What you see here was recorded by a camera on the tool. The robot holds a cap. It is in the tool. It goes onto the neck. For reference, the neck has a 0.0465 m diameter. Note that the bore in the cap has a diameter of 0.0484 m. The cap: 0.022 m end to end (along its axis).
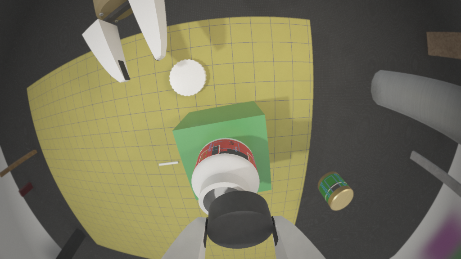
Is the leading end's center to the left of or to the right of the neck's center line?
Right

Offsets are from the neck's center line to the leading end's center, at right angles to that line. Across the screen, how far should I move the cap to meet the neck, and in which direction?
12 mm to the left

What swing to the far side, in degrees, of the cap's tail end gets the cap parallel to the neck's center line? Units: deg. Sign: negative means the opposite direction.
-0.1

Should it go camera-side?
Yes.

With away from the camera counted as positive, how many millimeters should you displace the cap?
-6 mm
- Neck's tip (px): (224, 203)
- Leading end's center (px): (238, 212)
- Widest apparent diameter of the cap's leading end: 59 px
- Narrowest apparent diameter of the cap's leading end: 39 px
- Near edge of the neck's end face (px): (223, 183)
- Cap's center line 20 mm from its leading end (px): (240, 230)
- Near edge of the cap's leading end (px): (238, 190)
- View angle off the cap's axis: 47.5°
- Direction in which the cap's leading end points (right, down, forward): [-0.03, -0.33, 0.94]
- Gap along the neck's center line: 5 mm
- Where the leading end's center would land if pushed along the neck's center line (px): (238, 208)
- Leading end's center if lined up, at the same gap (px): (224, 207)
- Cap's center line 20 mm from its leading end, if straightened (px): (239, 230)
